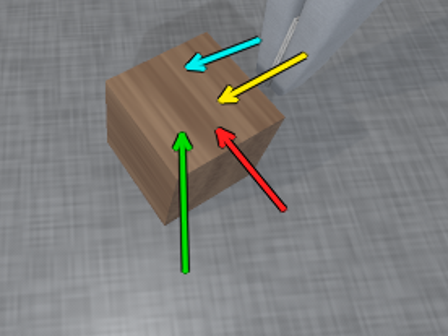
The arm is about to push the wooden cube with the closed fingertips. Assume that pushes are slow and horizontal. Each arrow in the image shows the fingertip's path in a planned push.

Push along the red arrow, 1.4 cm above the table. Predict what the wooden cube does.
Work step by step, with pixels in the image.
The push goes from [283, 208] to [219, 131].
In the image, it goes mostly up.
The center of mass is at [185, 131]. Projected to the push's height, it's at [182, 141].
The push's line passes right of the center of mass.
Pushing up, right of the center of mass, turns it counterclockwise.
Answer: It slides, and turns counterclockwise by about 35° (seen from above).
